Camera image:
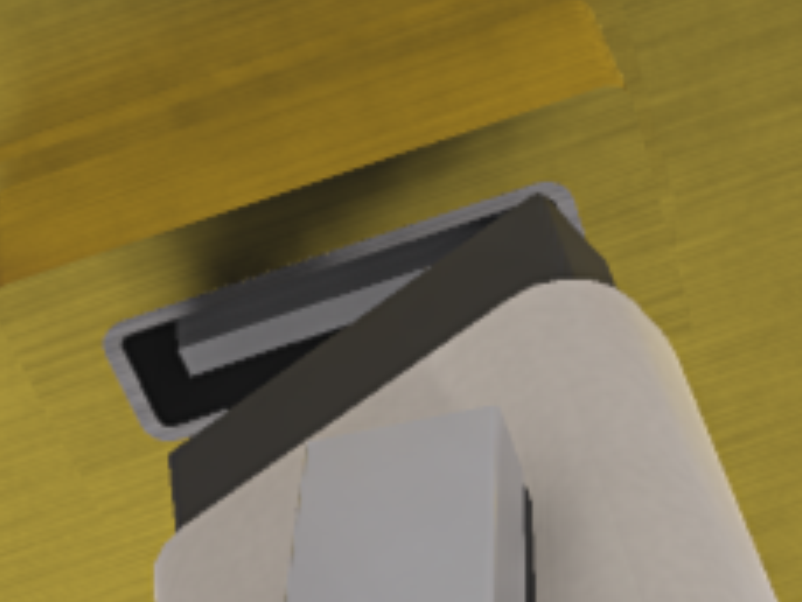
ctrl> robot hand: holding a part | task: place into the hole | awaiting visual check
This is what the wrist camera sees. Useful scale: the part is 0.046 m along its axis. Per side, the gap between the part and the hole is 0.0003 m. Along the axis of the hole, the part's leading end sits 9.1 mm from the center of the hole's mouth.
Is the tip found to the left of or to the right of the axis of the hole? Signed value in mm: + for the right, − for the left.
1.3

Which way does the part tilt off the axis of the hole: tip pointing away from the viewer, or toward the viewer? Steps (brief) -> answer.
If it were straight, the part would be seen about 37° from end-on
It's seen about 39° from end-on
Its tail end leans 39 - 37 = 2° away from the viewer, so its tip points toward the viewer
Answer: Toward

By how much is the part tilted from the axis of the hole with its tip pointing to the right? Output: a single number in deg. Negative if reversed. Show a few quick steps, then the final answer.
Tip at [384, 360]
10 mm back along its center line: [409, 466]
If it were straight, that would be at [407, 463]
The difference has a component of 2.1 px to the right
At about 17.34 px/mm, that's 2.1 / 17.34 = 0.1 mm
Its tail end leans asin(0.1 / 10) = 1° that way, so its tip points to the left
Answer: -1

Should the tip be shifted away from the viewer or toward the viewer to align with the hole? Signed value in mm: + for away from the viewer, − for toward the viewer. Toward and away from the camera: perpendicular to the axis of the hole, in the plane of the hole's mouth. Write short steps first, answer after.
Tip at [384, 360], hole at [353, 314]
Gap along the axis ≈ 9.1 mm
Pushed straight in, it lands at [366, 277]
Its miss has a component of 33.6 px toward the viewer
Scale that way ≈ 12.52 px/mm
Offset = 33.6 / 12.52 = 2.7 mm
Answer: 2.7

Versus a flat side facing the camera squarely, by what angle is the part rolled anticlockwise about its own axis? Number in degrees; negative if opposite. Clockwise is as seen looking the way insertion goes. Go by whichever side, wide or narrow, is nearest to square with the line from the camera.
27

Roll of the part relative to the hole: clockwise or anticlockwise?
Anticlockwise

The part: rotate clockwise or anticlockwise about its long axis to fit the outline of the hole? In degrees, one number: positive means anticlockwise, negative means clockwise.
-21

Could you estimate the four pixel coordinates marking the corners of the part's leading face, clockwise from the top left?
[162, 454], [538, 186], [610, 264], [243, 519]

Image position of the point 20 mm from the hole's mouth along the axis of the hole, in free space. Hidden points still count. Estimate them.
[394, 512]

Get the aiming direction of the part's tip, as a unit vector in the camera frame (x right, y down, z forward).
[-0.18, -0.62, 0.76]

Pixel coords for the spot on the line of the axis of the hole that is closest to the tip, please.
[371, 398]
